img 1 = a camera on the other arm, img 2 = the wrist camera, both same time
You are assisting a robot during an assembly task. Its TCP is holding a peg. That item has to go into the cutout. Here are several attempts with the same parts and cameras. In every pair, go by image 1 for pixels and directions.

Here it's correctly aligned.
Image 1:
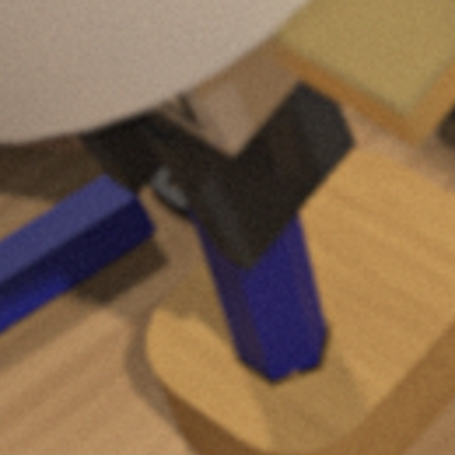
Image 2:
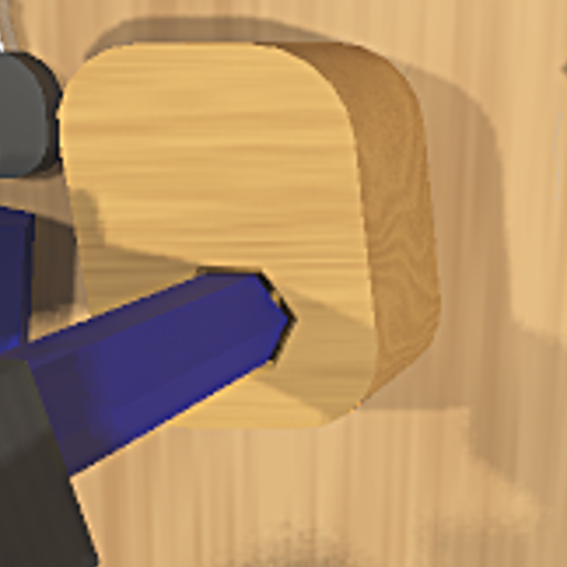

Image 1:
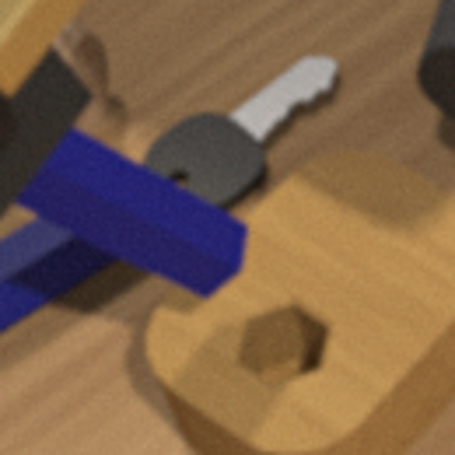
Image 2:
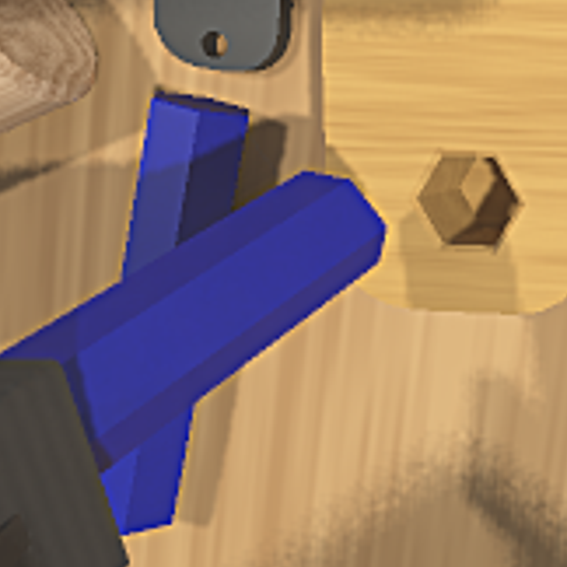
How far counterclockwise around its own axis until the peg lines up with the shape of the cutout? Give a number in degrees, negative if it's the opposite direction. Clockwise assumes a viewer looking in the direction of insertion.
+0.2
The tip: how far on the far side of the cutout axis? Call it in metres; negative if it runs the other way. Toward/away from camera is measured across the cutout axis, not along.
+0.0074
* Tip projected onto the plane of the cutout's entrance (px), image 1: [233, 311]
